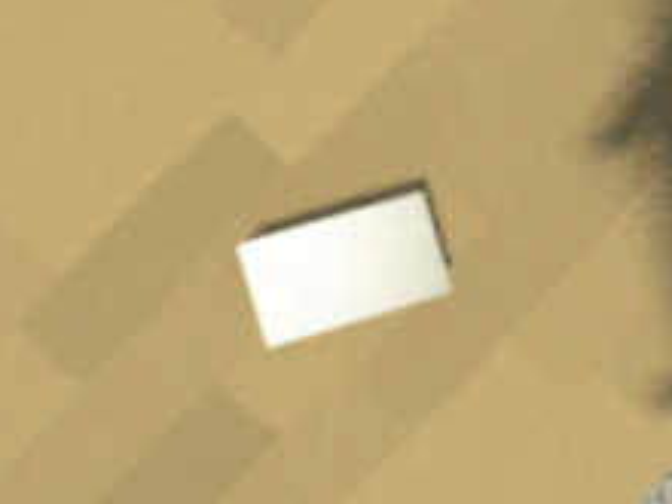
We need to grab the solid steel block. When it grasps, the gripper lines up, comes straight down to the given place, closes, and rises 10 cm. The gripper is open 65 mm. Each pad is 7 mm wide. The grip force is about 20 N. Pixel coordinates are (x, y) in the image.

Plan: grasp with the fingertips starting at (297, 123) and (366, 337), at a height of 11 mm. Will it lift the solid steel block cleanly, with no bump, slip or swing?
Yes.
